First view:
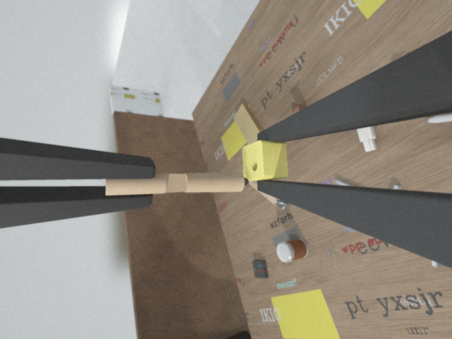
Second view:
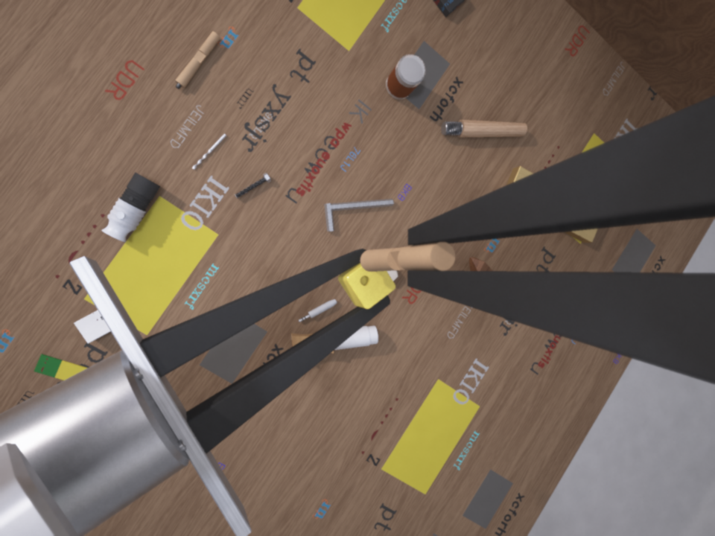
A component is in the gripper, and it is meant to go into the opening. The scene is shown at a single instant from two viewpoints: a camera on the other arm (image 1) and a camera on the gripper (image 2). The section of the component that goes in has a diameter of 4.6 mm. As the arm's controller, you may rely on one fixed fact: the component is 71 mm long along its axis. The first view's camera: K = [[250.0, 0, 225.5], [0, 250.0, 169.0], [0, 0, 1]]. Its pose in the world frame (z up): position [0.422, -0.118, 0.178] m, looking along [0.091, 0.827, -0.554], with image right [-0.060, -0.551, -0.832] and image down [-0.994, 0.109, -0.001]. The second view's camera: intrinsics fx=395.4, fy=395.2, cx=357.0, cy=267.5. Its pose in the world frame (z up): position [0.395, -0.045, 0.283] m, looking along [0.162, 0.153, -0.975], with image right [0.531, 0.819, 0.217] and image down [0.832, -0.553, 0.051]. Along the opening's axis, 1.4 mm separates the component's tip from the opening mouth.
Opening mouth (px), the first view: (254, 166)
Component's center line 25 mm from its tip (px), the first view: (205, 182)
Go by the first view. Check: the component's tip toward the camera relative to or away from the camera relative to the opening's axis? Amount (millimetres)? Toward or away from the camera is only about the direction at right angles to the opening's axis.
Away, 5.3 mm
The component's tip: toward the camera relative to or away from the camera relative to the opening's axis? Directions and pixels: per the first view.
Away
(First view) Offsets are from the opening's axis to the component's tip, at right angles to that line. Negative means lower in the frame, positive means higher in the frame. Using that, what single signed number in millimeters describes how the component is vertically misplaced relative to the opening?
-8.3 mm
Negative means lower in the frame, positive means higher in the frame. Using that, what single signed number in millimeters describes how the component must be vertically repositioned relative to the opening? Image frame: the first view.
+8.3 mm
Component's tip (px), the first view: (247, 181)
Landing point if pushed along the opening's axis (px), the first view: (249, 181)
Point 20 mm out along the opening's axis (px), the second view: (380, 282)
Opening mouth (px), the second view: (364, 280)
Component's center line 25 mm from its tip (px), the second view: (387, 259)
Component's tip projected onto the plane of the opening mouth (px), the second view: (366, 261)
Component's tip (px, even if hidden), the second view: (367, 261)
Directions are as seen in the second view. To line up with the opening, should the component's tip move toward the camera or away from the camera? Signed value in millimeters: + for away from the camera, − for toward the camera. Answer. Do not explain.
-0.5
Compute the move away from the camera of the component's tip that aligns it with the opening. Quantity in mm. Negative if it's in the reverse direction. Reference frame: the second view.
-0.5
